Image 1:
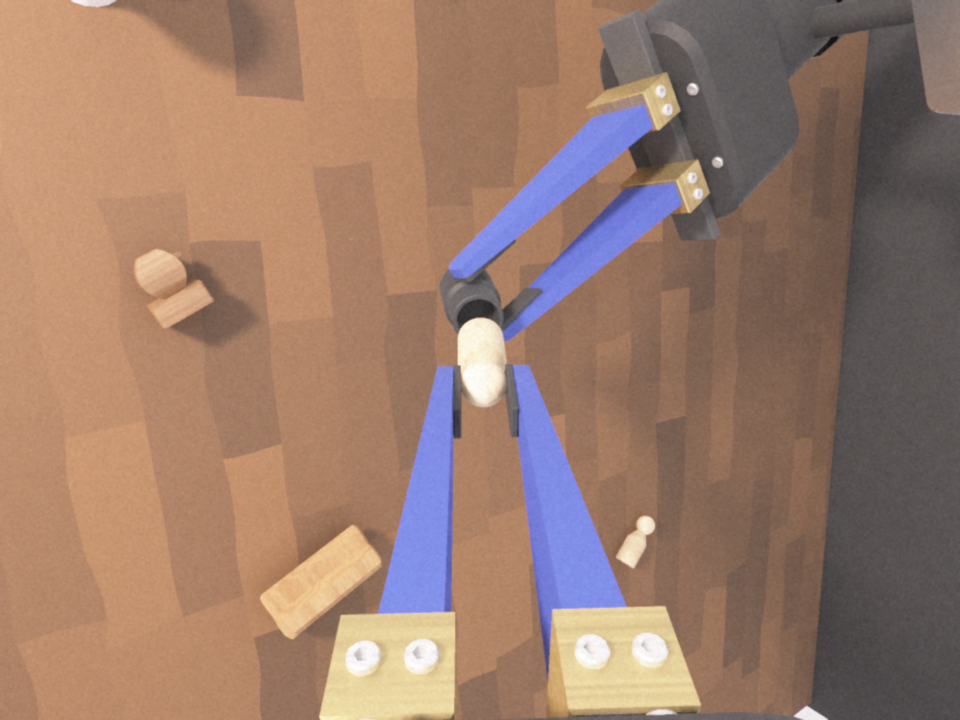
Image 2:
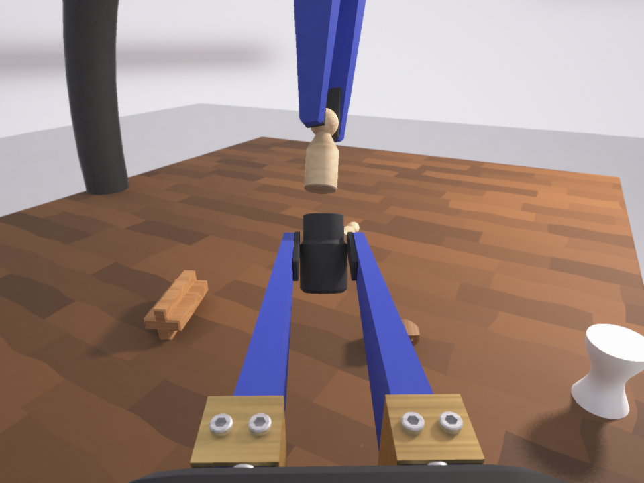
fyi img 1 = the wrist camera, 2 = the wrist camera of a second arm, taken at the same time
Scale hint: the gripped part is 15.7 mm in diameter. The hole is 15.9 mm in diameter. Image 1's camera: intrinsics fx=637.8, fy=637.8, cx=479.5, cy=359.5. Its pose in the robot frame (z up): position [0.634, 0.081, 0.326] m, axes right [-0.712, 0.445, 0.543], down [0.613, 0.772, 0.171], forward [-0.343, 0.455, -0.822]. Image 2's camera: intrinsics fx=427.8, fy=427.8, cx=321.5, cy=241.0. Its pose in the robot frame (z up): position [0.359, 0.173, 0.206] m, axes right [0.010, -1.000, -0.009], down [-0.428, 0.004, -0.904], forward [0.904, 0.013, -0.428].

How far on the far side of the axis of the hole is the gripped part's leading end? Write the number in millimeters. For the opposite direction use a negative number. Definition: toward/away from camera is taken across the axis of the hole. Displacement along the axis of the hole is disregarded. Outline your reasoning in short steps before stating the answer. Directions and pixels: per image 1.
Image 1: leading end at [480, 338], hole at [478, 319]
Image 2: leading end at [320, 189], hole at [323, 214]
Let g be the gap along the axis, d the offset away from image 1's camera, and s the offset to the right in image 1
s ≈ -1.6 mm
In image 1 it looks 6.4 mm out along the axis: 0.41 g + 0.91 d + 0.01 s = 6.4
In image 2 it looks 11.9 mm out along the axis: 0.99 g - 0.01 d + 0.1 s = 11.9
Solving: g = 12.2 mm, d = 1.6 mm
Answer: 1.6

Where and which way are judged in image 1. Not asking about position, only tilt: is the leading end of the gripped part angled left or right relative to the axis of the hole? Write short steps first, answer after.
Leading end at [480, 338]
30 mm back along its center line: [483, 378]
If it were straight, that would be at [495, 377]
The difference has a component of 11.6 px left
At about 3.25 px/mm, that's 11.6 / 3.25 = 3.6 mm
Its tail end leans asin(3.6 / 30) = 7° that way, so its leading end points right
Answer: Right

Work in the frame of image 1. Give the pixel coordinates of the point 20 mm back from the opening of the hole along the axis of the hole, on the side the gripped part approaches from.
[487, 342]

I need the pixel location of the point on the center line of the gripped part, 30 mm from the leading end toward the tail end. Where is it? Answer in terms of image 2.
[323, 129]

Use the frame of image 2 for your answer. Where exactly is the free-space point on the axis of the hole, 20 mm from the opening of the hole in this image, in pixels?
[323, 172]

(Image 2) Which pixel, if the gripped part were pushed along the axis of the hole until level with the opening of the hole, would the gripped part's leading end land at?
[320, 215]

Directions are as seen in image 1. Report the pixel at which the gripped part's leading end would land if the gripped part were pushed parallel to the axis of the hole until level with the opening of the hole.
[475, 324]

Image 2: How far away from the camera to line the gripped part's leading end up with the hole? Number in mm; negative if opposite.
-1.9

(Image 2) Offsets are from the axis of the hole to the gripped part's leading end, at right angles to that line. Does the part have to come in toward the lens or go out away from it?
in

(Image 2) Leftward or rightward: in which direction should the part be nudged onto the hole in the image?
Rightward
